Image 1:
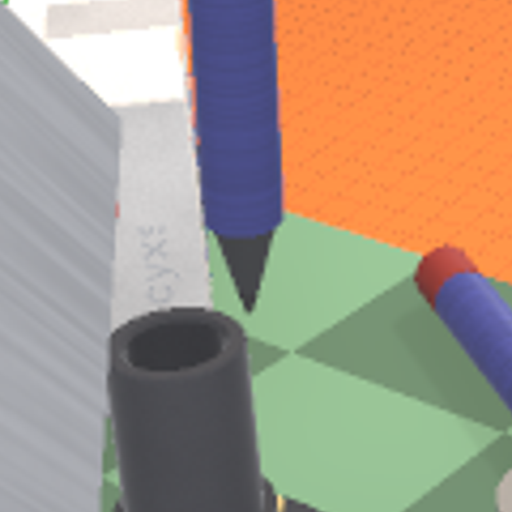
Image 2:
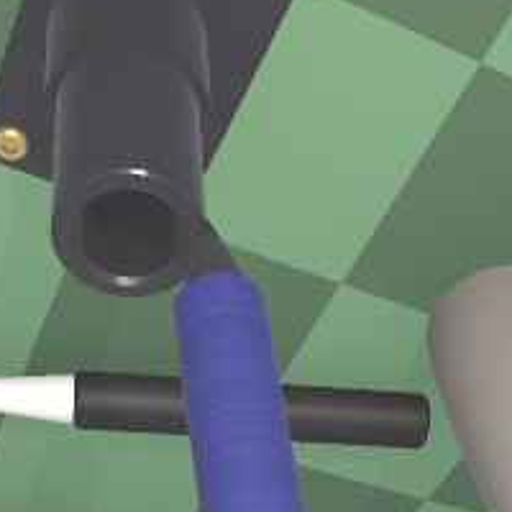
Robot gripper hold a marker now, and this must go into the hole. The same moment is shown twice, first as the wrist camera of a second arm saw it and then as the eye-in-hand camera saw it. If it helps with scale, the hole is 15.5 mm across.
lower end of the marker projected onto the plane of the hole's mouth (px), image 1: (251, 330)
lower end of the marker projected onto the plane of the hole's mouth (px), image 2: (204, 206)
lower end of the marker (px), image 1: (249, 310)
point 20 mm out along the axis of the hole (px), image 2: (130, 332)
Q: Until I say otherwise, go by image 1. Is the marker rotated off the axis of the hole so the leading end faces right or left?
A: left
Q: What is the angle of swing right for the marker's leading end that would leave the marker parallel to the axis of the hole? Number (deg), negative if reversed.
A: 2.3
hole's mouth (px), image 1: (173, 341)
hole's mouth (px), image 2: (129, 238)
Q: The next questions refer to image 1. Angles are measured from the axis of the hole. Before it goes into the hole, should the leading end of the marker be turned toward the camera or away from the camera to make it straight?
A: toward
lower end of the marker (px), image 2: (205, 222)
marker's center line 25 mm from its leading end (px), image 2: (226, 352)
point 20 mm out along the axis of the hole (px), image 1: (159, 226)
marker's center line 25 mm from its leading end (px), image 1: (241, 169)
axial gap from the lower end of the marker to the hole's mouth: 3.5 mm
